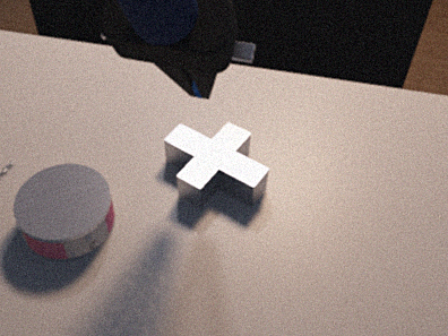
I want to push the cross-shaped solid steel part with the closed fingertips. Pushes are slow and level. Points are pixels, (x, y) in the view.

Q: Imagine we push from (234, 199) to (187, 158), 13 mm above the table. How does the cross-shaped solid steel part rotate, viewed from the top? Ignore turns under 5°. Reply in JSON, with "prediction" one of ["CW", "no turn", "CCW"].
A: {"prediction": "CW"}
